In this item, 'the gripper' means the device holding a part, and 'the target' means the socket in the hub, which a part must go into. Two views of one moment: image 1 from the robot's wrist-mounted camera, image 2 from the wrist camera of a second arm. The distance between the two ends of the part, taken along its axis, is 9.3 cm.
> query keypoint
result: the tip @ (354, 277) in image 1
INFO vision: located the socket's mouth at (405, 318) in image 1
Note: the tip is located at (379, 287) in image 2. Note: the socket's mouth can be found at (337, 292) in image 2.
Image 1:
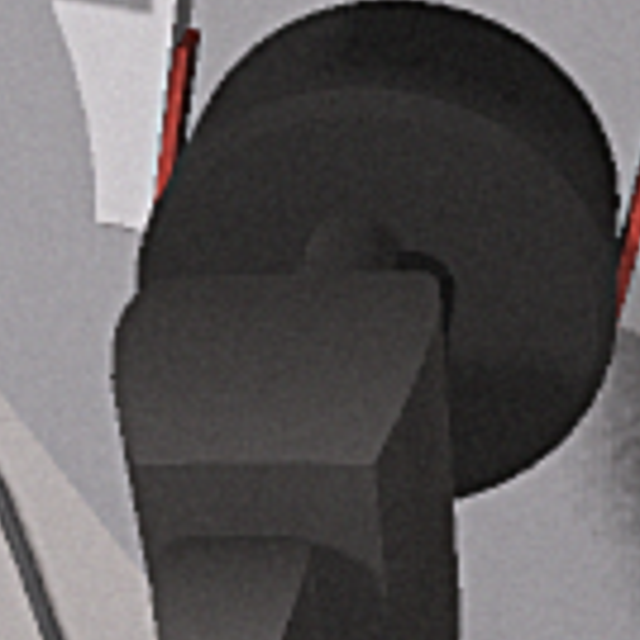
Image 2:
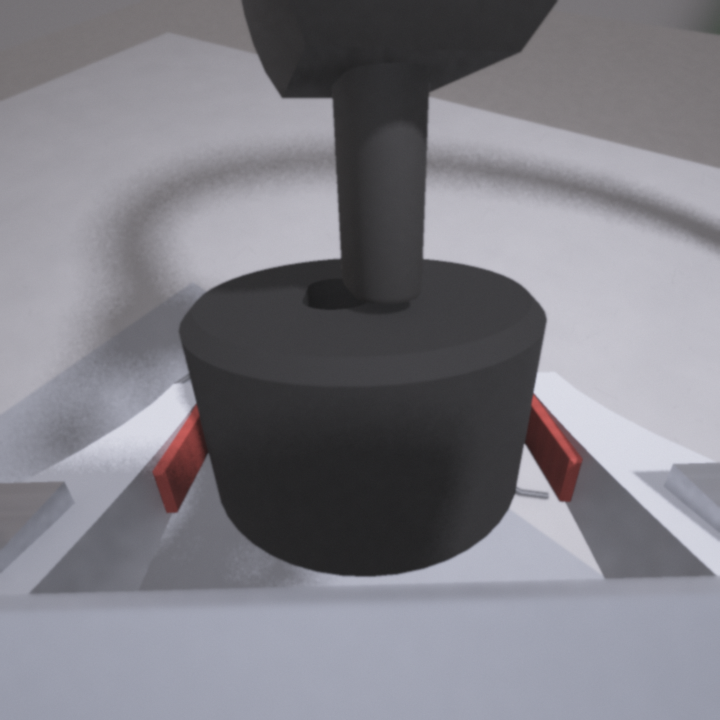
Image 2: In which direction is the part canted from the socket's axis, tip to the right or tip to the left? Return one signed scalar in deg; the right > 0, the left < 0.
0
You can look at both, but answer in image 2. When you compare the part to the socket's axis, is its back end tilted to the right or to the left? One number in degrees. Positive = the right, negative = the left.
0
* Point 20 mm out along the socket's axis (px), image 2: (328, 141)
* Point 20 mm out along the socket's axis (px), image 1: (384, 417)
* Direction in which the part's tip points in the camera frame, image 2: [0.03, 0.90, 0.43]
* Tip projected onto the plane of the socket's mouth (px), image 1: (356, 269)
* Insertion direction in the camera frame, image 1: [0.09, -0.60, 0.79]
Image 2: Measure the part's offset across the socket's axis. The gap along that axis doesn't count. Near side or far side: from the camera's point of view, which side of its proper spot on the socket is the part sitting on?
Near side
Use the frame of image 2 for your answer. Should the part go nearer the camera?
No
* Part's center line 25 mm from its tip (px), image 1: (320, 402)
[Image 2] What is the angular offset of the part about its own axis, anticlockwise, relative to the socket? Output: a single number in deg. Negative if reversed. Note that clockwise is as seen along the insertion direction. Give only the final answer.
+14
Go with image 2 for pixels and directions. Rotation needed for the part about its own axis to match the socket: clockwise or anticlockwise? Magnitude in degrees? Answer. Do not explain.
14° clockwise
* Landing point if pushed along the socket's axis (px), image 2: (379, 300)
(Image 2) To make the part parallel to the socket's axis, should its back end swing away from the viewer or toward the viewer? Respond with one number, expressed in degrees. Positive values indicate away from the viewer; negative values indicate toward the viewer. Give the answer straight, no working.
0
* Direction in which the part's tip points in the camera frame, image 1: [0.09, -0.60, 0.79]
